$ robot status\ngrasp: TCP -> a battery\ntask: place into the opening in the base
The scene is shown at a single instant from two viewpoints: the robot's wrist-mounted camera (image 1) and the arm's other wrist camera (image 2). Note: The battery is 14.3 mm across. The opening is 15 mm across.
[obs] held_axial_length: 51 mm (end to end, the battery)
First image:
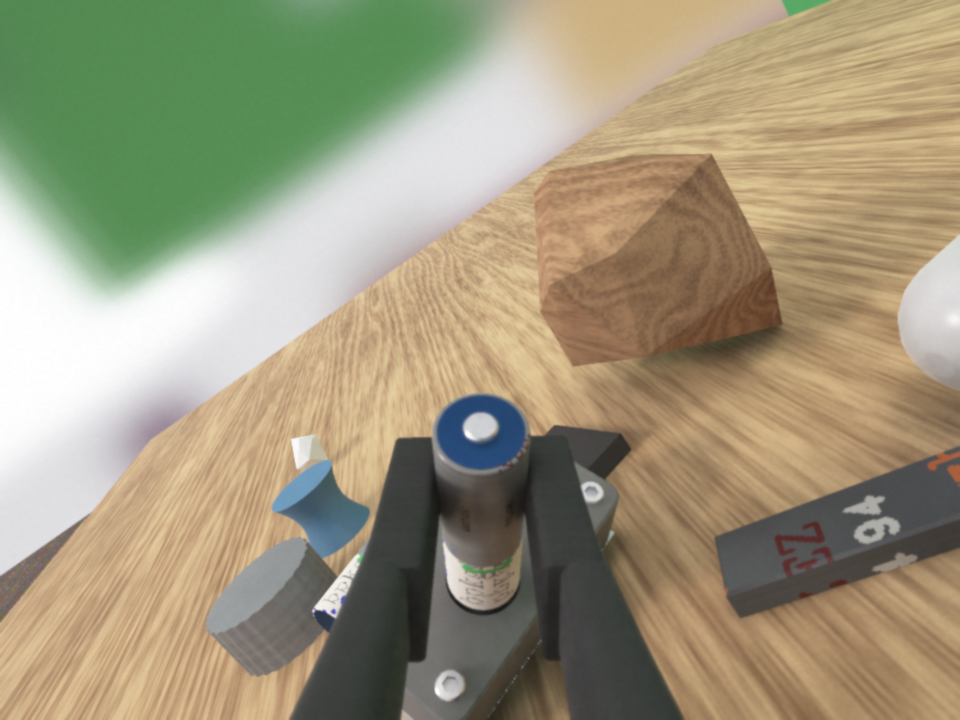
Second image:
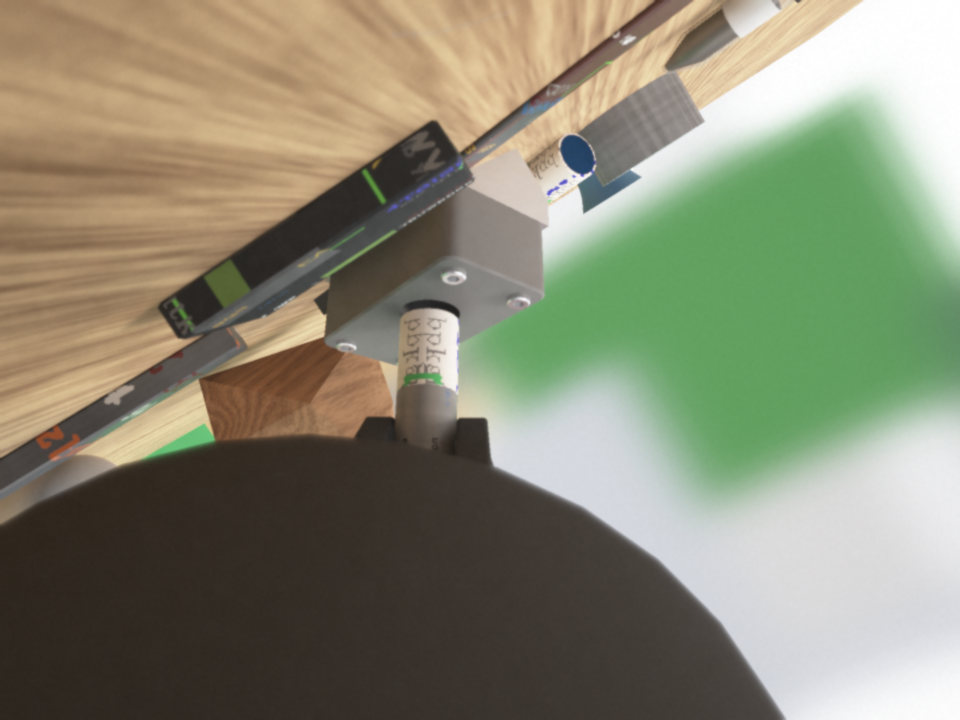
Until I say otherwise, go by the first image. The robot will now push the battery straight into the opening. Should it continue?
Yes. It's lined up and straight, so push it straight in.

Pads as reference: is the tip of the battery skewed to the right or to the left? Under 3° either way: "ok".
ok
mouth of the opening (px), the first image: (483, 577)
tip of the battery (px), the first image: (483, 574)
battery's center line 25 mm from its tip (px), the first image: (482, 513)
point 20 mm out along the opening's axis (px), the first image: (482, 531)
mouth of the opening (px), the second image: (429, 313)
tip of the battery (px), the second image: (429, 320)
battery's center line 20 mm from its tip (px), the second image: (426, 397)
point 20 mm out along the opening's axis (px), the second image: (427, 389)
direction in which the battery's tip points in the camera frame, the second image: [0.01, -0.91, 0.41]
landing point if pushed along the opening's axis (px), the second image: (429, 313)
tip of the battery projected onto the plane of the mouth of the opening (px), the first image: (483, 578)
